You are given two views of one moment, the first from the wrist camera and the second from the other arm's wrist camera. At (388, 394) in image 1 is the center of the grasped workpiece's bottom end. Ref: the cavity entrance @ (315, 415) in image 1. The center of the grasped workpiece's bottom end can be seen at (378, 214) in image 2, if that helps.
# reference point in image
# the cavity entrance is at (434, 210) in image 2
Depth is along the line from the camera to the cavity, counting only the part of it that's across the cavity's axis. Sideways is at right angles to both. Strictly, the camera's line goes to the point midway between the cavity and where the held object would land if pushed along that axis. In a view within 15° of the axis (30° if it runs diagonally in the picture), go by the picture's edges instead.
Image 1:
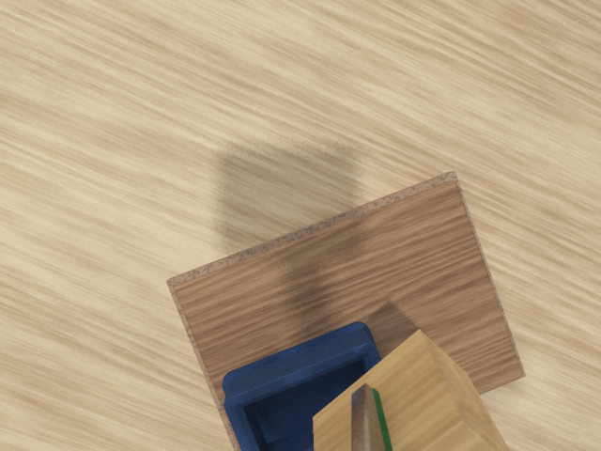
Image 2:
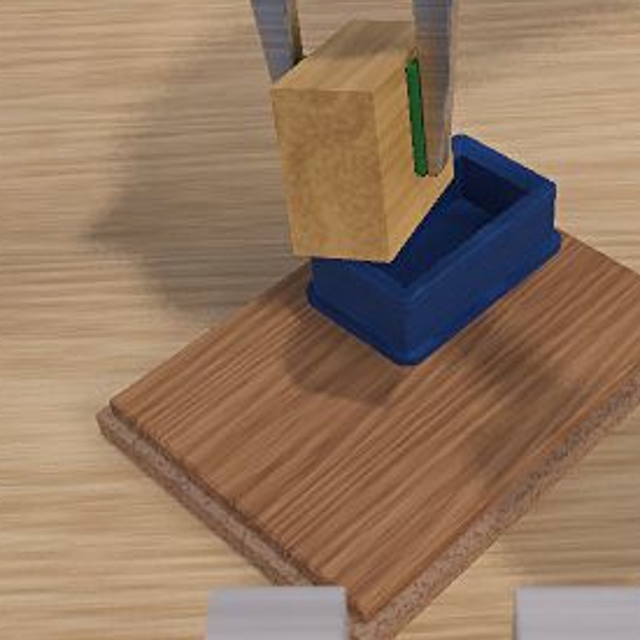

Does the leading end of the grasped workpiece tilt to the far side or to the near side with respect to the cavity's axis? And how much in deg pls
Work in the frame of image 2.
Near side, 16°
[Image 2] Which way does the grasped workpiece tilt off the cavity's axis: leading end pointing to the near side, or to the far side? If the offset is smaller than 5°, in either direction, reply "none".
Near side
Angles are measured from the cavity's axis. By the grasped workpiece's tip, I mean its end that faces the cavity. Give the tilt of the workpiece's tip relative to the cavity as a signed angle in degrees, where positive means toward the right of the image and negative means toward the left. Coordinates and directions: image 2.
+3°
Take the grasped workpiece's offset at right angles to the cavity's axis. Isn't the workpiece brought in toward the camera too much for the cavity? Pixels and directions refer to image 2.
Yes
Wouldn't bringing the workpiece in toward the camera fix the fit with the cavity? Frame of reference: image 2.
No
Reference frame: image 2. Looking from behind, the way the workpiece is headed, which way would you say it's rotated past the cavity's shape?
Counterclockwise.
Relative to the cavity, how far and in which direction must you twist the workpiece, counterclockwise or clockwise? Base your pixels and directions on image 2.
Twist it 26° clockwise.
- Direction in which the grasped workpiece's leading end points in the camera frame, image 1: [0.00, -0.32, 0.95]
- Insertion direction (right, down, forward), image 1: [-0.07, -0.05, 1.00]
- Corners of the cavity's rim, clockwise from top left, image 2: (335, 235), (461, 148), (529, 185), (404, 279)
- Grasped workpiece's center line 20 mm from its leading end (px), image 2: (368, 123)
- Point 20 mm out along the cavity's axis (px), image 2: (432, 139)
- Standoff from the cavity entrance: 16.5 mm
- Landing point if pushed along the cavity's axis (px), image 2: (382, 272)
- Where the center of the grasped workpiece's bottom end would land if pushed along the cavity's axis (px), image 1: (374, 373)
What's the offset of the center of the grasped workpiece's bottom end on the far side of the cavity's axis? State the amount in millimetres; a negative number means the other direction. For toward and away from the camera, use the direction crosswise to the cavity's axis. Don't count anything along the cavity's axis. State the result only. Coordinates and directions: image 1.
-5.0
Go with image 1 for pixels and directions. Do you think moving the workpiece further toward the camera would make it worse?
Yes
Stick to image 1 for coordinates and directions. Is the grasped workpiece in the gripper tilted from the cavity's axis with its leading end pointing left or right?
Right
